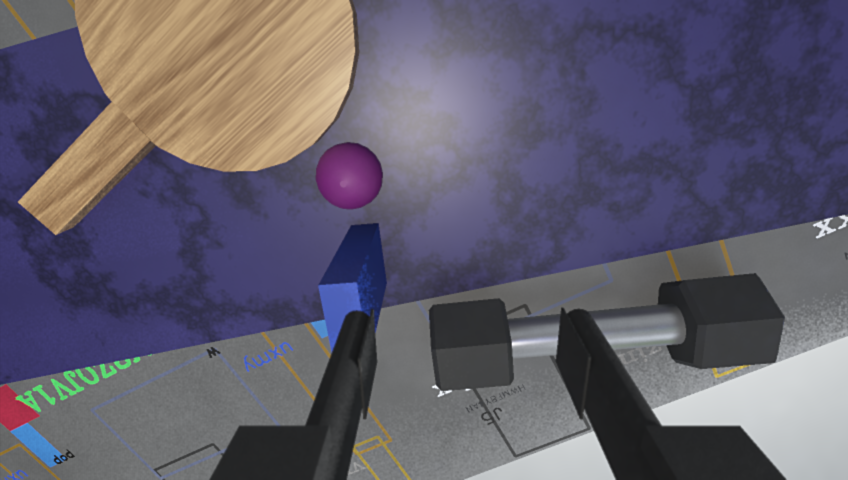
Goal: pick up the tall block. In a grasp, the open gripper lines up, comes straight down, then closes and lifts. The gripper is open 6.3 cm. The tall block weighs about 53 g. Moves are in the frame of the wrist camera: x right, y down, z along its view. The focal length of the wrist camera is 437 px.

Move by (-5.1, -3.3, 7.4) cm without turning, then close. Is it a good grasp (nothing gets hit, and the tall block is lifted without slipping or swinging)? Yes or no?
Yes
